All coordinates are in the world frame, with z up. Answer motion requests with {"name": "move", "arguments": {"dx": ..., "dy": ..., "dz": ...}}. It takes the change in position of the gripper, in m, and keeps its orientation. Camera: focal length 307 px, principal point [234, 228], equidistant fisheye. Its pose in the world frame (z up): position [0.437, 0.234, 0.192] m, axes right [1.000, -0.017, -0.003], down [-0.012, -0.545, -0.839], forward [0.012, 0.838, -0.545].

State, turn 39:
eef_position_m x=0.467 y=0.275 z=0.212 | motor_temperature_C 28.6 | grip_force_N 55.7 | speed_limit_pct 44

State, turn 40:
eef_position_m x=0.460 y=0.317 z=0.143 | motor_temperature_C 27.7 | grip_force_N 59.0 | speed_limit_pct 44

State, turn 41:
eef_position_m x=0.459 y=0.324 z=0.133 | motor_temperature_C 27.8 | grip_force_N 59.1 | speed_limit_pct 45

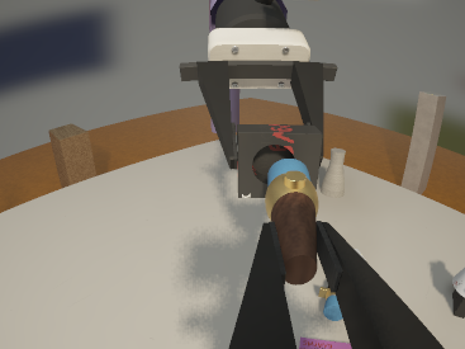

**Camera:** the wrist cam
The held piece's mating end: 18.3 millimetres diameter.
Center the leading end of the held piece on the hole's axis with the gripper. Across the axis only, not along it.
{"name": "move", "arguments": {"dx": -0.005, "dy": 0.000, "dz": 0.000}}
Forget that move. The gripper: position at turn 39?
x=0.467 y=0.275 z=0.212
